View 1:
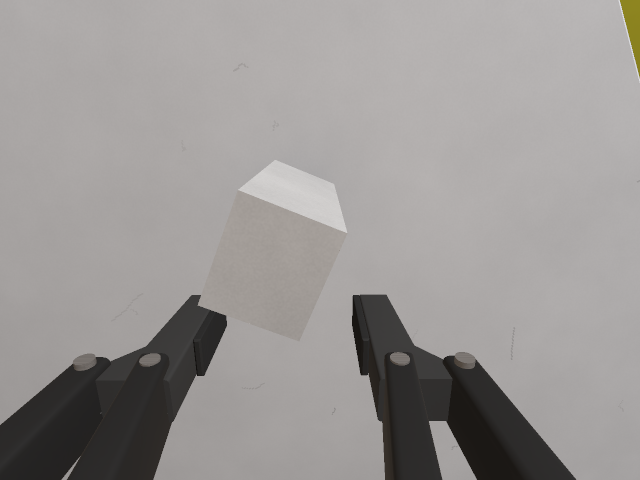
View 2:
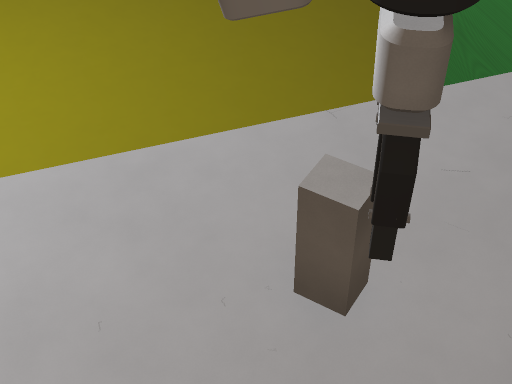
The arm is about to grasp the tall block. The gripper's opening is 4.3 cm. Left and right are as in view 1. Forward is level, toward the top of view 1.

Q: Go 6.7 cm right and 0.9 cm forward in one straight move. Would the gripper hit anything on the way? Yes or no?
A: Yes
